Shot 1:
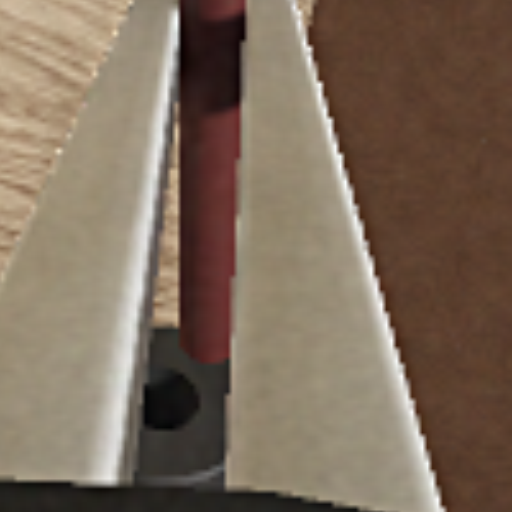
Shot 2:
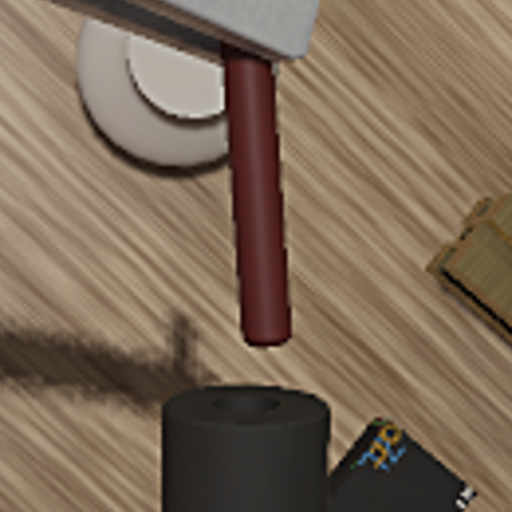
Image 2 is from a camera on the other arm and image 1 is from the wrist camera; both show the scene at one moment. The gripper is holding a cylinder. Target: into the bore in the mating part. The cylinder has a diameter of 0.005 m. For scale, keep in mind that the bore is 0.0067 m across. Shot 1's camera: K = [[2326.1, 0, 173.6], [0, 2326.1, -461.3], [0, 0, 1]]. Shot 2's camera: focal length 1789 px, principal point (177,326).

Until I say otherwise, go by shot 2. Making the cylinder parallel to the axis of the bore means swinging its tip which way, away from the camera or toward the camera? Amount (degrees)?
5° away
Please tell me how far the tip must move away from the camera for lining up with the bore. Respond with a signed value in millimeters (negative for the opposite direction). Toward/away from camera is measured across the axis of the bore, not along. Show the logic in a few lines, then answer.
Shot 2: tip at (267,345), bore at (246,403)
Shot 1: tip at (208,345), bore at (160,398)
Let g be the gap along the axis, d the offset away from shot 2's camera, and s the offset to the right in shot 2
s ≈ 2.0 mm
In shot 2 it looks 5.8 mm out along the axis: 0.97 g + 0.25 d = 5.8
In shot 1 it looks 3.2 mm across the axis (right is positive): -0.85 d + 0.52 s = 3.2
Solving: g = 6.6 mm, d = -2.5 mm
Final answer: +2.5
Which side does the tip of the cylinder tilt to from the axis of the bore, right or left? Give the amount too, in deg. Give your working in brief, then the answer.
Tip at (267,345)
20 mm back along its center line: (253,140)
If it were straight, that would be at (270,141)
The difference has a component of 17.3 px left
At about 10.4 px/mm, that's 17.3 / 10.4 = 1.7 mm
Its tail end leans asin(1.7 / 20) = 5° that way, so its tip points right
Final answer: 5° right
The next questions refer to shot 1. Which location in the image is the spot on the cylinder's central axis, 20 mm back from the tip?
(210,166)
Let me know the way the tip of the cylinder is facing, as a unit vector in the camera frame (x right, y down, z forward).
[0.00, 0.87, 0.48]
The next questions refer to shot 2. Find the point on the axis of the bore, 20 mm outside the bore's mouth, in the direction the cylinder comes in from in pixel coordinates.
(248,205)
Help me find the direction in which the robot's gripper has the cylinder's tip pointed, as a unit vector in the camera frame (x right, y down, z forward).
[0.08, 0.99, 0.12]
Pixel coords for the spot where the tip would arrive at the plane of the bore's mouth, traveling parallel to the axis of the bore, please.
(266,410)
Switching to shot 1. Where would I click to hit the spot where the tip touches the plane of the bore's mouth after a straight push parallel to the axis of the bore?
(198,401)
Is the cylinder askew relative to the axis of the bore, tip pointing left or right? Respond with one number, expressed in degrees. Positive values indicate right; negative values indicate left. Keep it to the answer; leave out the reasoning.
+7
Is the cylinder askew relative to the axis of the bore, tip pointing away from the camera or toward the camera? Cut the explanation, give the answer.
away
